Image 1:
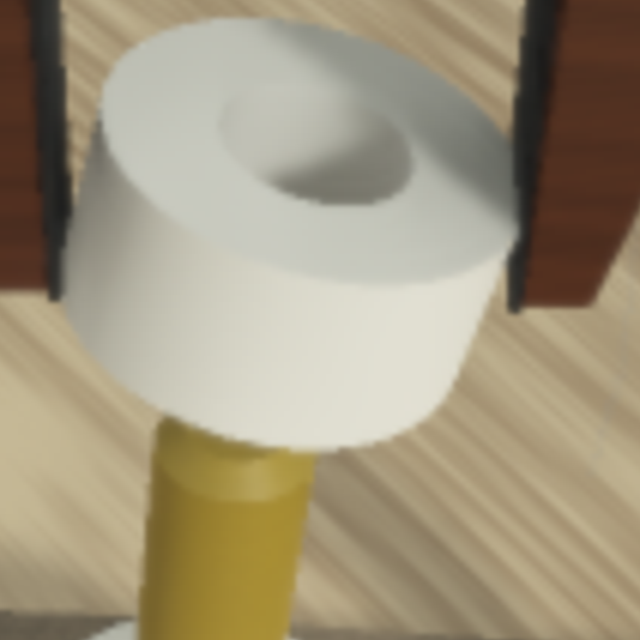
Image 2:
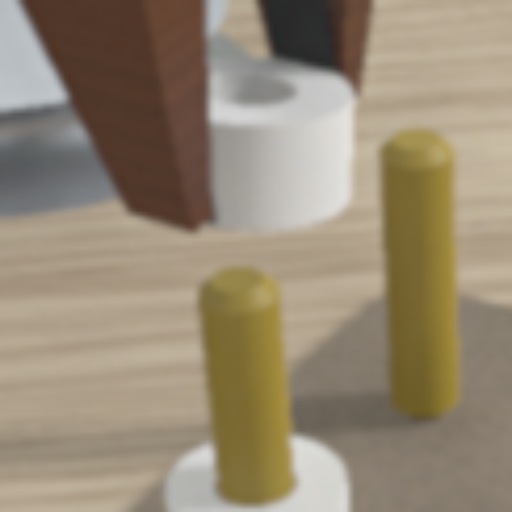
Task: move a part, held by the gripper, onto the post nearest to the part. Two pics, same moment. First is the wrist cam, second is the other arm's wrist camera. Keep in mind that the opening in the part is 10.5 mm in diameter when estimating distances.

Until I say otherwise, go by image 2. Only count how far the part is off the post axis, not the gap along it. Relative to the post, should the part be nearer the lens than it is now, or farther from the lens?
Farther
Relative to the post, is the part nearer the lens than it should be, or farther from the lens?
Nearer
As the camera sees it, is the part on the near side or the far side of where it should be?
the near side
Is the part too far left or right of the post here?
right
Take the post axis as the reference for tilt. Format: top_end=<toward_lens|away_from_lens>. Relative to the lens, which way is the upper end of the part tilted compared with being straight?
top_end=away_from_lens
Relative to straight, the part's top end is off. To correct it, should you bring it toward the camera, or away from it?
toward
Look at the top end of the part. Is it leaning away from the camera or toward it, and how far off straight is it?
Away from the camera, 6 degrees
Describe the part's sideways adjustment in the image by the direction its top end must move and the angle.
Left, 5°
